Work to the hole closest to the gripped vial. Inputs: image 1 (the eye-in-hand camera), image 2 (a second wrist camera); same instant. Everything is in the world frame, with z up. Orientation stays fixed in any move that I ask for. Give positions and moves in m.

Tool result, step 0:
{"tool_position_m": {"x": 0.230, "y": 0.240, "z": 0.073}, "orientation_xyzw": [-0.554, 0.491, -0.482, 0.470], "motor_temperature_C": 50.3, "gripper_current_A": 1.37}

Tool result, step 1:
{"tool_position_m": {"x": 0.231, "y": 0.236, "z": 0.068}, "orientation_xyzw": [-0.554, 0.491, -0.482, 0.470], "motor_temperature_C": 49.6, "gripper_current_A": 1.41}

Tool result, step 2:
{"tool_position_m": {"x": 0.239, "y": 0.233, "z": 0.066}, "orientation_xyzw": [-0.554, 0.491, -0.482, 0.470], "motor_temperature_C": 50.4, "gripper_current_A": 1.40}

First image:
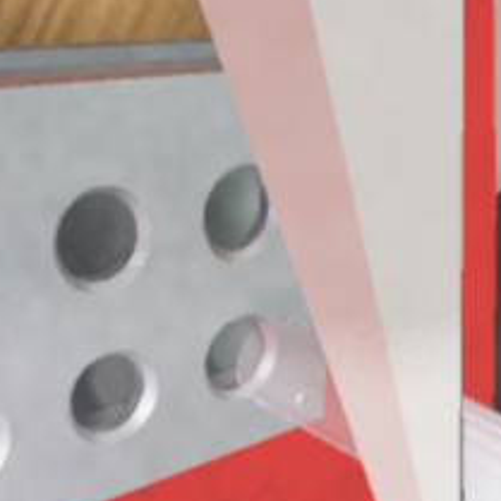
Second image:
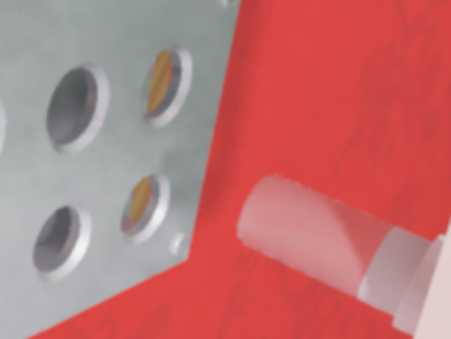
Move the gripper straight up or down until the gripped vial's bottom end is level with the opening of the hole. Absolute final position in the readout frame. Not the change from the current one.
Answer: {"x": 0.239, "y": 0.233, "z": 0.031}
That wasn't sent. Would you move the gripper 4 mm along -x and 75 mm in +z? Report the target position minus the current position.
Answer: {"x": -0.004, "y": 0.000, "z": 0.075}
